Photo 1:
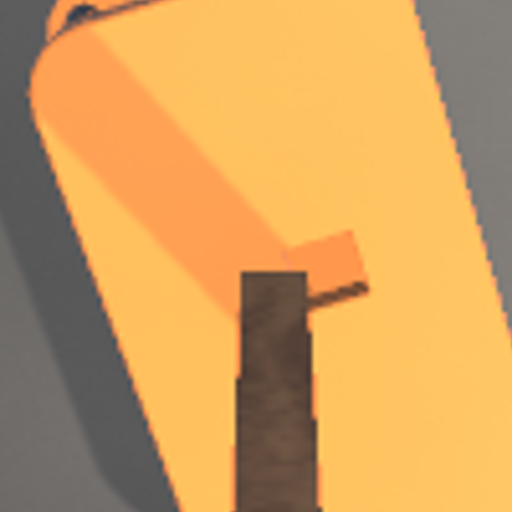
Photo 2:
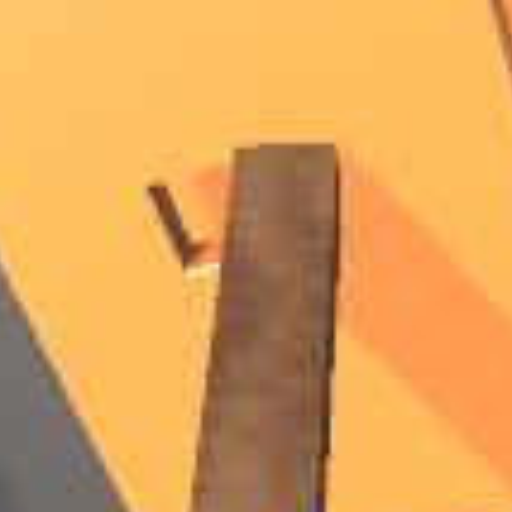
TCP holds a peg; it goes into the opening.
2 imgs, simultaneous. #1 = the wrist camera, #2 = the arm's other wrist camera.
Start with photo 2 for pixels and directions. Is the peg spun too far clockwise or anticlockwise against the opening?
clockwise
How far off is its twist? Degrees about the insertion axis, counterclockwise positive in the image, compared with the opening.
-17
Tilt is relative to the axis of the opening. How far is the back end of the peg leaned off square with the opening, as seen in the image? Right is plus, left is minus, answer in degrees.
2°
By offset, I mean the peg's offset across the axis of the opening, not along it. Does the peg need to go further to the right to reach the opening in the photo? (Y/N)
N
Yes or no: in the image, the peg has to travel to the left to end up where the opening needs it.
Yes
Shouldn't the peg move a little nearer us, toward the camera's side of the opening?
No
